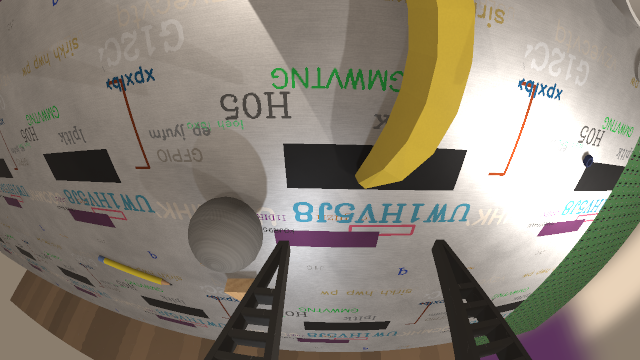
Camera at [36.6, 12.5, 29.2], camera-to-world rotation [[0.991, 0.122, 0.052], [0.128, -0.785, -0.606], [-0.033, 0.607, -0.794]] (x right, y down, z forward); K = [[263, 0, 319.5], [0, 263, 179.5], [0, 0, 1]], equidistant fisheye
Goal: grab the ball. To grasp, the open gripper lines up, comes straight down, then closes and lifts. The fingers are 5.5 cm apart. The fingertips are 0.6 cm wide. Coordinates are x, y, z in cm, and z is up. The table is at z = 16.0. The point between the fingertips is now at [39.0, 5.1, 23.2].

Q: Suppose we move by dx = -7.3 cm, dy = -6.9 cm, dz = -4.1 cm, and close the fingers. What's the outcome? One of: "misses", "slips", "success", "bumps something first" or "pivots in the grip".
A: success

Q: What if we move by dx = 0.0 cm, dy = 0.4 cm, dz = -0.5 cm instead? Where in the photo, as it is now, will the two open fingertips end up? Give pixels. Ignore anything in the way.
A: [291, 227] and [434, 227]

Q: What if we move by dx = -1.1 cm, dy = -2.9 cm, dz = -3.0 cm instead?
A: [272, 231] and [377, 232]

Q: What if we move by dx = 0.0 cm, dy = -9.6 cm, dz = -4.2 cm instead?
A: [290, 279] and [364, 280]

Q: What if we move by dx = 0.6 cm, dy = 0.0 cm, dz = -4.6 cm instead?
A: [311, 174] and [418, 175]

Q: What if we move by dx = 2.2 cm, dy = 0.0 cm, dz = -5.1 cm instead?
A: [343, 171] and [441, 173]

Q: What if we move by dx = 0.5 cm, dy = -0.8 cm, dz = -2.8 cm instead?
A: [307, 210] and [421, 210]

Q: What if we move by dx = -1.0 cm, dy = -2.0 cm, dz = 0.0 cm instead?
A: [263, 270] and [392, 272]
